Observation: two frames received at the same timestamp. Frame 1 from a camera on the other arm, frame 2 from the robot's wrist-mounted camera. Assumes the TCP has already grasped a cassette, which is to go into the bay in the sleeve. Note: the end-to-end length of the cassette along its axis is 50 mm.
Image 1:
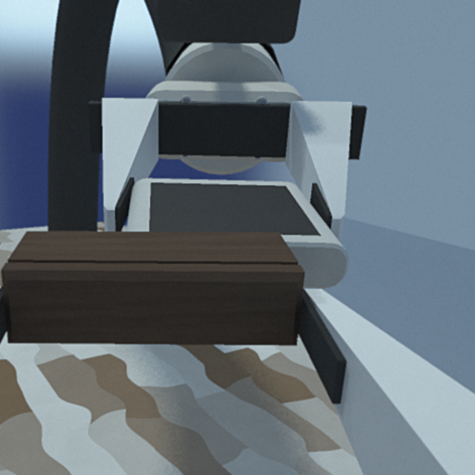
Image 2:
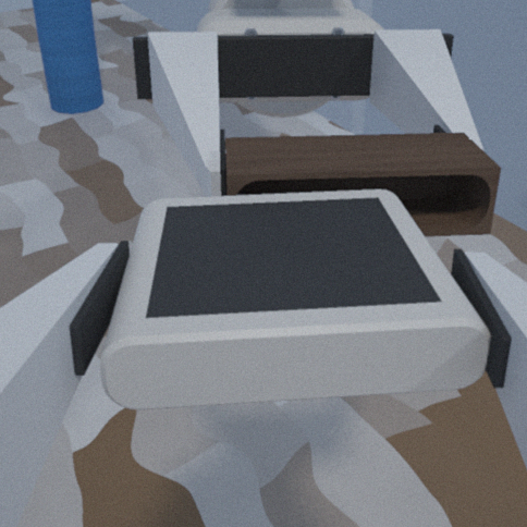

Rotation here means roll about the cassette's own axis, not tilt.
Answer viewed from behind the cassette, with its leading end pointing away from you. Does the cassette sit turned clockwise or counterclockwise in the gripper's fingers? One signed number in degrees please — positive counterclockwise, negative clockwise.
2
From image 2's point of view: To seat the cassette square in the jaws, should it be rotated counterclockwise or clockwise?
Clockwise
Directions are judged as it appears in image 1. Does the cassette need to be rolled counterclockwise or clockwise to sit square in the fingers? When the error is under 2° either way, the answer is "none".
none
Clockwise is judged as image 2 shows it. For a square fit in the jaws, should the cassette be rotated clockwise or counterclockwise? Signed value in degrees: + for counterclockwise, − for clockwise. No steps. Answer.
-2
